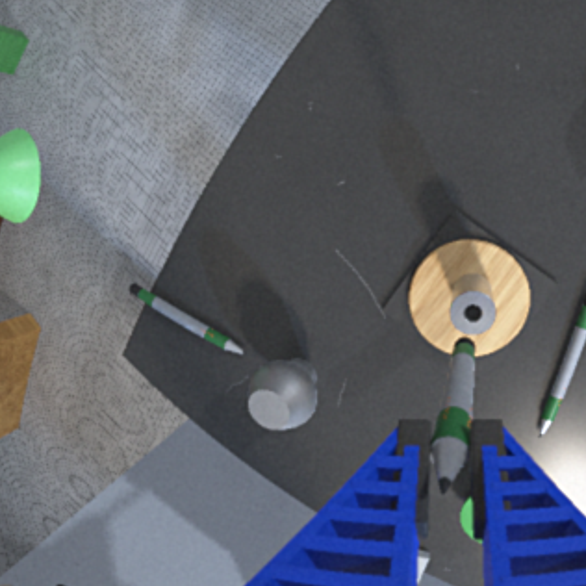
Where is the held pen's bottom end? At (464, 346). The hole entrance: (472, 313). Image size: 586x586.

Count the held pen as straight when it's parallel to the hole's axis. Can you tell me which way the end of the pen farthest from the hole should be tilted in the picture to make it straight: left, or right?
Right

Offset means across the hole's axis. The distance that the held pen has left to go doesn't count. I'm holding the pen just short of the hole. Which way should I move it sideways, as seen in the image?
Right.

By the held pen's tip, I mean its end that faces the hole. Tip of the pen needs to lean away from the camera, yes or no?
No

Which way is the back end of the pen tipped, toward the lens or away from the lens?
Toward the lens

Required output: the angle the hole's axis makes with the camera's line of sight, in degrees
16

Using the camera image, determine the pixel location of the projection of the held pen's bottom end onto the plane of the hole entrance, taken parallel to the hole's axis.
(465, 314)

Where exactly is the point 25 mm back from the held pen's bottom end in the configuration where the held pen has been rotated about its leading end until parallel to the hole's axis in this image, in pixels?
(463, 373)
